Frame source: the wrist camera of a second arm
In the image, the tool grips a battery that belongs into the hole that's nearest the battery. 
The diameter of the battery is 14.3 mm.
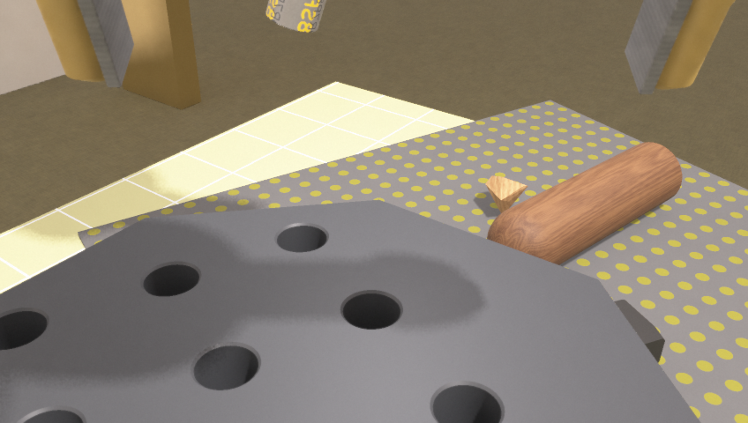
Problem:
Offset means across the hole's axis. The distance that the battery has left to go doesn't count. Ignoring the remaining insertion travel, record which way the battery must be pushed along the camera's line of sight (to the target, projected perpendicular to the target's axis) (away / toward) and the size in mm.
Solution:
Toward, 7.1 mm
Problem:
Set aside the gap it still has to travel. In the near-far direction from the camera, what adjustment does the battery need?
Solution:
Move it nearer the camera.
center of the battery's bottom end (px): (291, 21)
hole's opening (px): (301, 237)
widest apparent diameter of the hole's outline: 50 px
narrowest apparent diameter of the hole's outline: 27 px
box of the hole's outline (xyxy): [276, 223, 326, 251]
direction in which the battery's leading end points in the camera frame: [-0.32, 0.81, 0.48]
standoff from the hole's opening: 63.9 mm
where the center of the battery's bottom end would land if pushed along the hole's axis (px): (302, 224)
